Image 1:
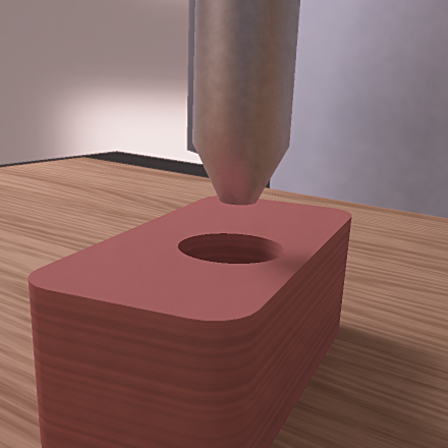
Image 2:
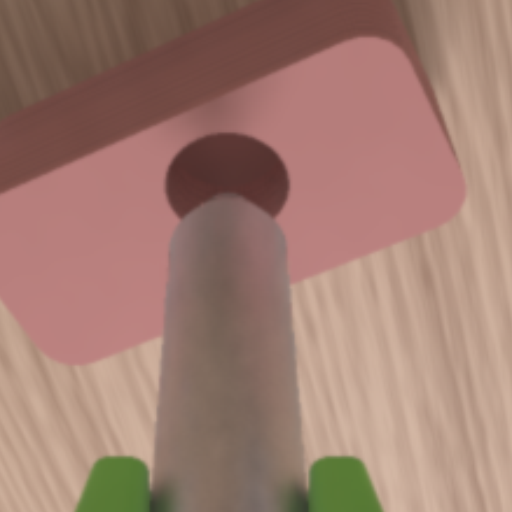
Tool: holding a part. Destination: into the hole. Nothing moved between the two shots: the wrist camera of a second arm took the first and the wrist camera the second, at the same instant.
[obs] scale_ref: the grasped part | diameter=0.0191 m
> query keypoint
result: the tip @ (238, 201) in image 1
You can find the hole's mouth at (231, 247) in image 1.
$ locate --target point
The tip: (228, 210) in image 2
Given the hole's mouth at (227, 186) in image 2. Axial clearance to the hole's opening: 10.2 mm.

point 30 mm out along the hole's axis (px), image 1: (238, 98)
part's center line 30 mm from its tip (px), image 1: (245, 42)
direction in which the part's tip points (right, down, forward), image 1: [-0.04, 0.93, 0.35]
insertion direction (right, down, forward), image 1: [-0.04, 0.94, 0.35]
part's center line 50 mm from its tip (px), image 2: (228, 422)
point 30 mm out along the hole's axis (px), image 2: (226, 290)
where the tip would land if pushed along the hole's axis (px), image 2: (228, 178)
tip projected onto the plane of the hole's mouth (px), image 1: (235, 249)

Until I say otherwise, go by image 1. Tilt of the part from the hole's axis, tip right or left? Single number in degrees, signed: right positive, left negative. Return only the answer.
0

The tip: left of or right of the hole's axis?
right

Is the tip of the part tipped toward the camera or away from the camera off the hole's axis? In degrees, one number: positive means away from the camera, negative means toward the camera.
0

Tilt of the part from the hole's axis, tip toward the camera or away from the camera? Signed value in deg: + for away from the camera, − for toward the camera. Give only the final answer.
0

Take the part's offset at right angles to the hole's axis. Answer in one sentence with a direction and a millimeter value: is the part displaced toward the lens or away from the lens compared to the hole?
It is displaced 1 mm toward the lens.
